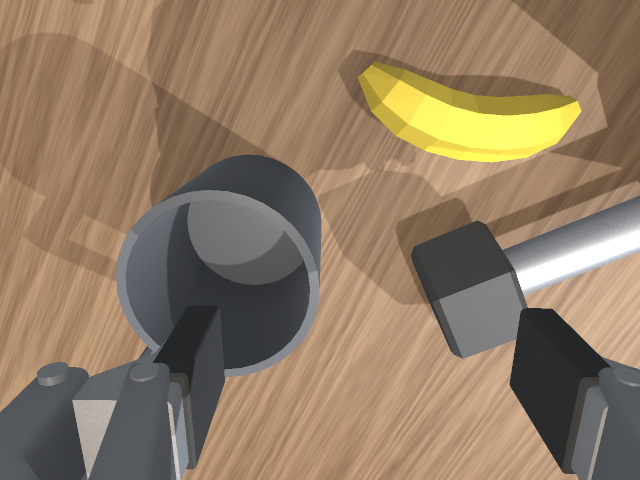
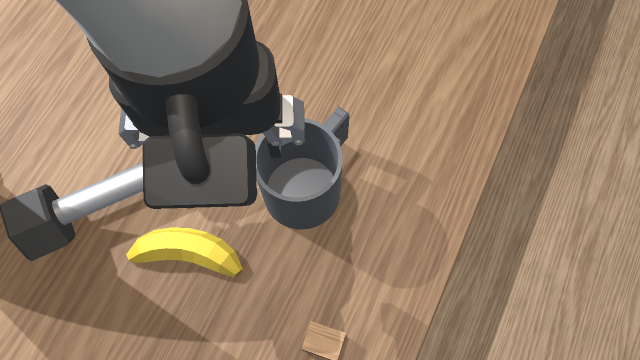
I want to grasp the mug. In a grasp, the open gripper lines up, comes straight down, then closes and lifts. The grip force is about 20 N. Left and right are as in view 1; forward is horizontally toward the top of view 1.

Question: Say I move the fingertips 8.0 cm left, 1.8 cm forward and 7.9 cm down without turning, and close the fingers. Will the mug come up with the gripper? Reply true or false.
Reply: false

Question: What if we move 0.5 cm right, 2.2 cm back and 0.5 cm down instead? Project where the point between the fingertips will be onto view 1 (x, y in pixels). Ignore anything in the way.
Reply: (385, 412)

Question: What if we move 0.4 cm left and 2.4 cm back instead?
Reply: (347, 431)
